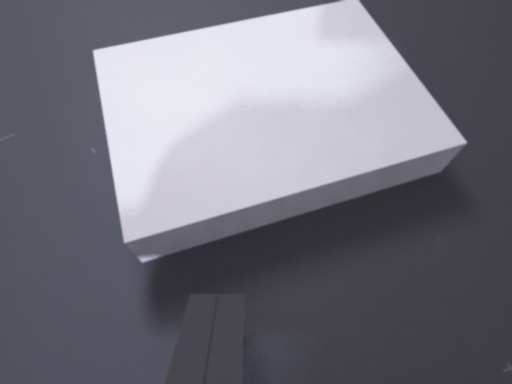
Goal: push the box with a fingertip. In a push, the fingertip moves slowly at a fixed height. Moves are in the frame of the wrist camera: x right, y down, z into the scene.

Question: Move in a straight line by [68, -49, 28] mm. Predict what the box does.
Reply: It slides, and turns counterclockwise by about 10° (seen from above).
